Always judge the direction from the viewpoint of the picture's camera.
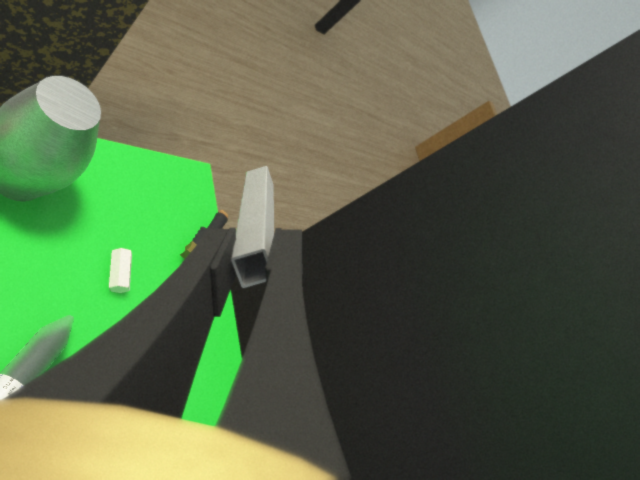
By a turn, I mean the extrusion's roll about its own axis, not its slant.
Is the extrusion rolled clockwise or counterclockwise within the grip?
counterclockwise
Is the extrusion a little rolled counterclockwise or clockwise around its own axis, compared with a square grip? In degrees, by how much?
counterclockwise, 16°
